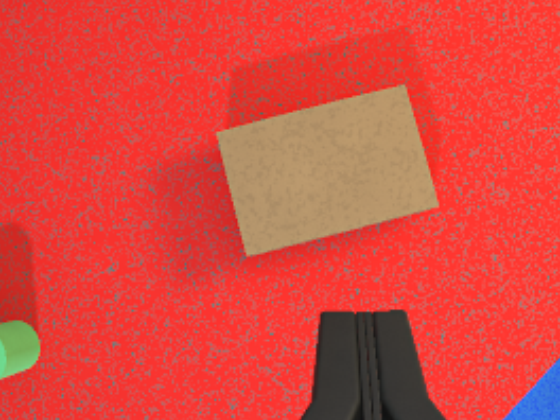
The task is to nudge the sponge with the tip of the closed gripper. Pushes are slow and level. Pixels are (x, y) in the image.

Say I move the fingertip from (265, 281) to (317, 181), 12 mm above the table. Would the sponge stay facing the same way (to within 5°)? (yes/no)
no
